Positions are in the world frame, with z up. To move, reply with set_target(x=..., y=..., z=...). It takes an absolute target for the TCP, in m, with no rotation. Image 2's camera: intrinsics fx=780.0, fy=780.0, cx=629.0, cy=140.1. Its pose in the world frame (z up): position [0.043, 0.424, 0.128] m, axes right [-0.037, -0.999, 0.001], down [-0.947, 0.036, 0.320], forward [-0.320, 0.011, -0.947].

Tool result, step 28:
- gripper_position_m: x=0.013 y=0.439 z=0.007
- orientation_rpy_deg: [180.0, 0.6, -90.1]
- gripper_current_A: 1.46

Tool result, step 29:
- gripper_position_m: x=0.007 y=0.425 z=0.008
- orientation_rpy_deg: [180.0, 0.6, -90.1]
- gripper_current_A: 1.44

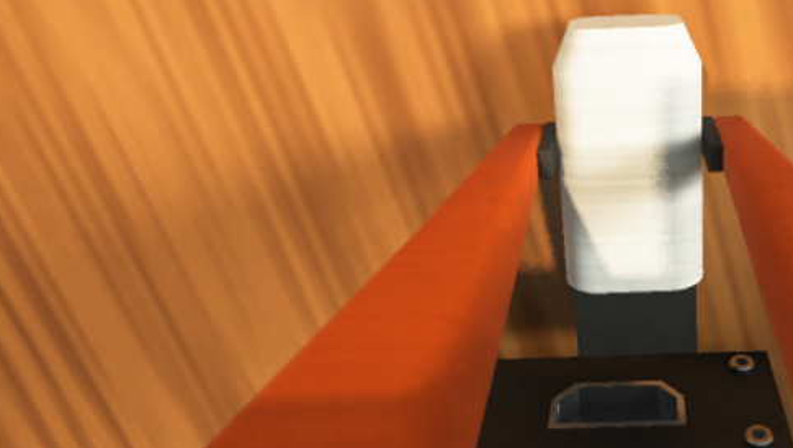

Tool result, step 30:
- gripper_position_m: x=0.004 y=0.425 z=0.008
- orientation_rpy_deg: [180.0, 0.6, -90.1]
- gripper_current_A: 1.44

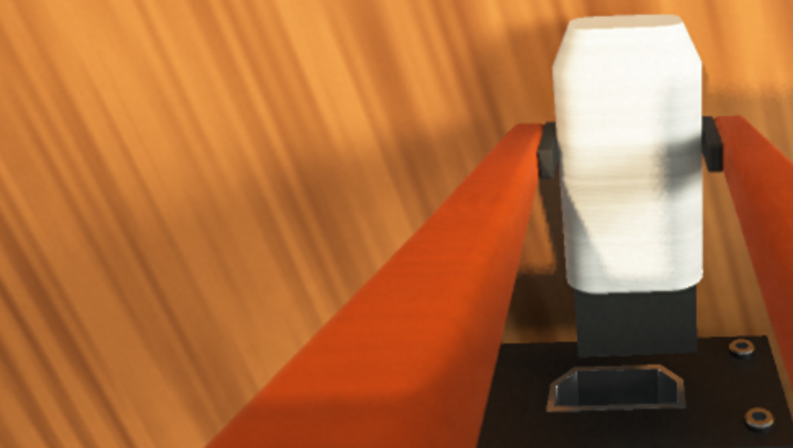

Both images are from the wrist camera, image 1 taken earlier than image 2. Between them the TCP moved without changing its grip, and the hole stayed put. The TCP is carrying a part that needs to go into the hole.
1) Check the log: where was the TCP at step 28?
x=0.013 y=0.439 z=0.007
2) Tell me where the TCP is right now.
x=0.004 y=0.425 z=0.008
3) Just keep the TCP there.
set_target(x=0.004, y=0.425, z=0.008)
